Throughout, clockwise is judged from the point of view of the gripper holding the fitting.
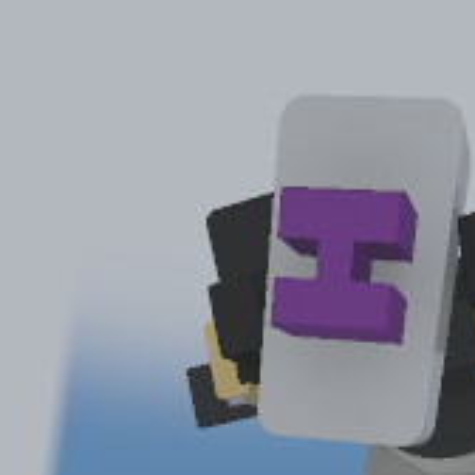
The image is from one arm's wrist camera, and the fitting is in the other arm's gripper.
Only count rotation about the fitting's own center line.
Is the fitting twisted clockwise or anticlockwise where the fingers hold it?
anticlockwise
